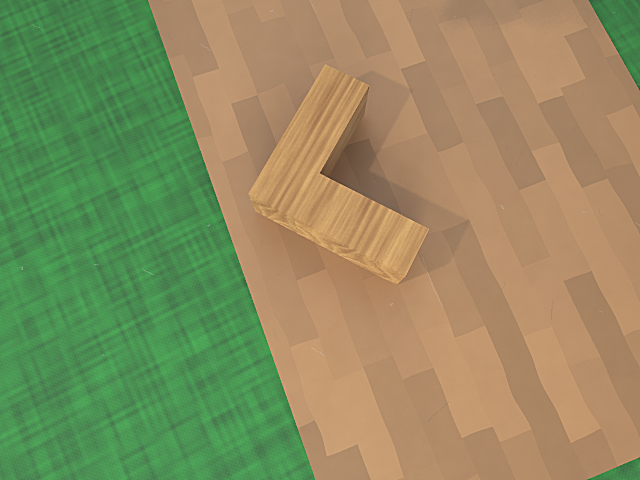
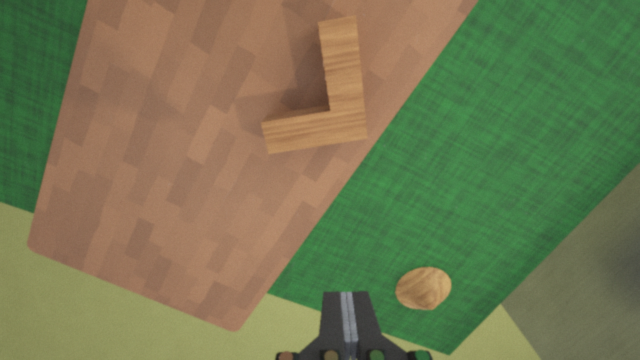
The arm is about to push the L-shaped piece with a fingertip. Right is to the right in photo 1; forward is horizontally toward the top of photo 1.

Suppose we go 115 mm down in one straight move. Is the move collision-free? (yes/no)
yes
